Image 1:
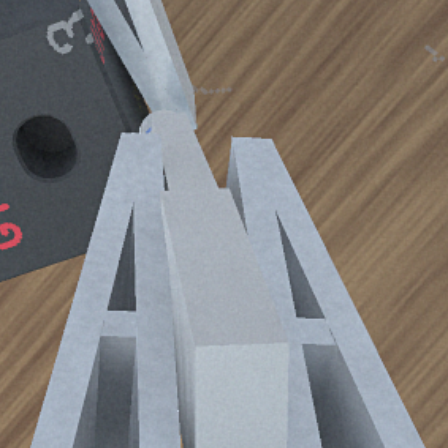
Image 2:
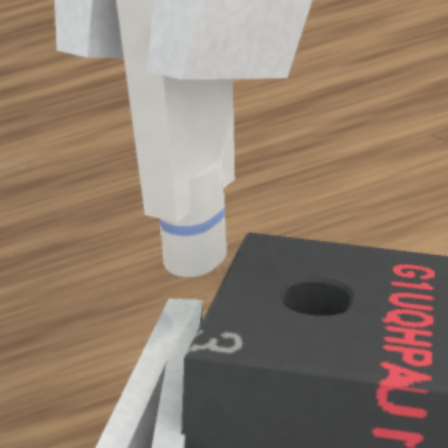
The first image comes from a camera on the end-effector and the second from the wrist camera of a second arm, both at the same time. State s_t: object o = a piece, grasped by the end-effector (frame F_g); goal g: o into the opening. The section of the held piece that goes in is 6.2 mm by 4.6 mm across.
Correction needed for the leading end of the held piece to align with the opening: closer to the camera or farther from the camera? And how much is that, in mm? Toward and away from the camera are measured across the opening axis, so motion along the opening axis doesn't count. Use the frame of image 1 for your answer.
1.1 mm farther
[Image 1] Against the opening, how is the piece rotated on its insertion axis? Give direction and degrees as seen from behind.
Clockwise 20°
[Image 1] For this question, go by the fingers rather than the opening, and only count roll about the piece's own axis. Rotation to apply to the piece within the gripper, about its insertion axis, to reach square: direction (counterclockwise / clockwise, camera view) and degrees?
clockwise, 4°
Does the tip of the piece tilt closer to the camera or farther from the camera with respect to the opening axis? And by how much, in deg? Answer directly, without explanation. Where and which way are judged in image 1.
8 degrees farther
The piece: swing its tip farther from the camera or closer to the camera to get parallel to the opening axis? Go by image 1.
Closer
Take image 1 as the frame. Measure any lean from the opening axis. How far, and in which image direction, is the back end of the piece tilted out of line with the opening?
2° to the right
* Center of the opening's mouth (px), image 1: (46, 149)
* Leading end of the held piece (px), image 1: (163, 139)
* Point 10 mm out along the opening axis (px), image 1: (42, 198)
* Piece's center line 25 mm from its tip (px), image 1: (190, 239)
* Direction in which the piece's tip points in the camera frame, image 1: [-0.02, -0.27, 0.96]
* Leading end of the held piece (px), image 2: (195, 260)
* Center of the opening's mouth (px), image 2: (317, 295)
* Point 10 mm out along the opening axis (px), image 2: (327, 183)
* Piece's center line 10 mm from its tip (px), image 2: (188, 155)
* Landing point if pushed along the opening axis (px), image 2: (195, 266)
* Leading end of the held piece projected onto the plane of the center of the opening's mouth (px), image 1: (162, 136)
